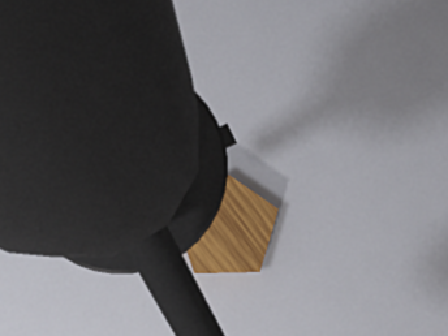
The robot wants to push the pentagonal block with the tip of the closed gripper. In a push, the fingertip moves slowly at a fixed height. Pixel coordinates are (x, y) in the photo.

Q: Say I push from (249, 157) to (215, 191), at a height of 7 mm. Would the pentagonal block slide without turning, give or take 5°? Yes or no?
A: No
